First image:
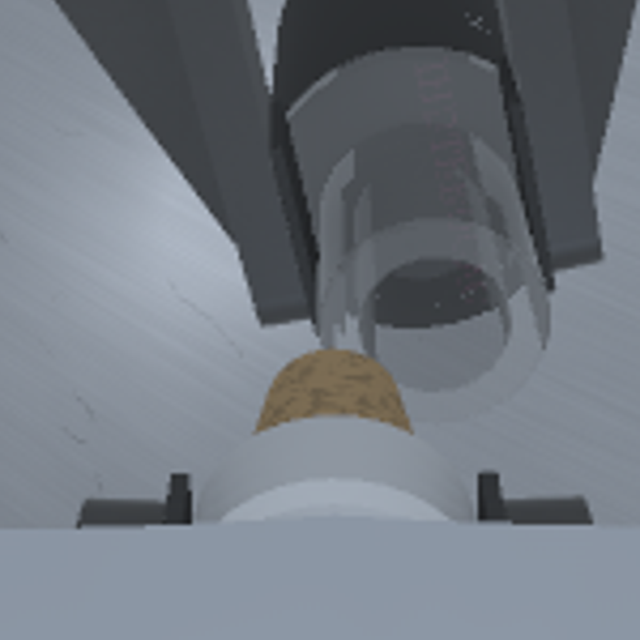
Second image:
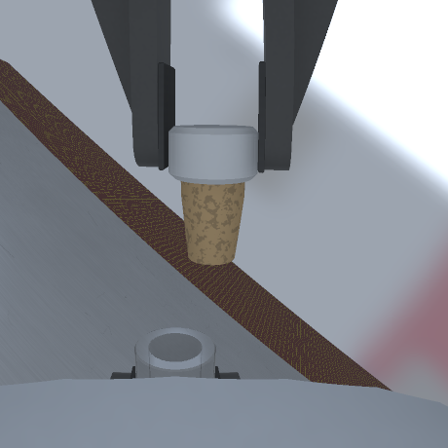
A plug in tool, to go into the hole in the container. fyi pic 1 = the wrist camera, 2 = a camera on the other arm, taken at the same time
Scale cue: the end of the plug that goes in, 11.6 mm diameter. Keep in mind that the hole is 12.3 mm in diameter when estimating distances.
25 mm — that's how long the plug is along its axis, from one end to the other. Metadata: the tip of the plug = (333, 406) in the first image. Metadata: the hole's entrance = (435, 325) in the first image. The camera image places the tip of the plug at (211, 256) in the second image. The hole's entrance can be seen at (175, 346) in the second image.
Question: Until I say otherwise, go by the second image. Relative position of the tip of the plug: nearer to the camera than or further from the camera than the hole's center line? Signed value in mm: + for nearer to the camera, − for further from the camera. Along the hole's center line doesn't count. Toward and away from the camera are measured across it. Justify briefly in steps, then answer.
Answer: The second image: tip at (211, 256), hole at (175, 346)
The first image: tip at (333, 406), hole at (435, 325)
Let g be the gap along the axis, d the offset away from the second image's camera, and s the offset to the right in the second image
s ≈ 7.2 mm
In the second image it looks 17.1 mm out along the axis: 0.83 g + 0.56 d - 0.03 s = 17.1
In the first image it looks 4.6 mm out along the axis: 0.43 g + 0.9 d + 0.02 s = 4.6
Solving: g = 25.9 mm, d = -7.4 mm
Answer: 7.4
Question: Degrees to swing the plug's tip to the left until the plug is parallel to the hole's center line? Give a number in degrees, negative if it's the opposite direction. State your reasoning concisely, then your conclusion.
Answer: Tip at (211, 256)
20 mm back along its center line: (213, 151)
If it were straight, that would be at (213, 151)
The difference has a component of 0.0 px to the left
At about 5.52 px/mm, that's 0.0 / 5.52 = 0.0 mm
Its back end leans asin(0.0 / 20) = 0° that way
Answer: 0
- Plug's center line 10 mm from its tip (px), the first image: (334, 480)
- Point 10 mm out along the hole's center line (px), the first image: (443, 380)
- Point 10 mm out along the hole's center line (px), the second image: (175, 309)
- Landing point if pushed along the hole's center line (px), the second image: (207, 365)
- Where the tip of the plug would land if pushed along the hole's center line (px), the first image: (332, 258)
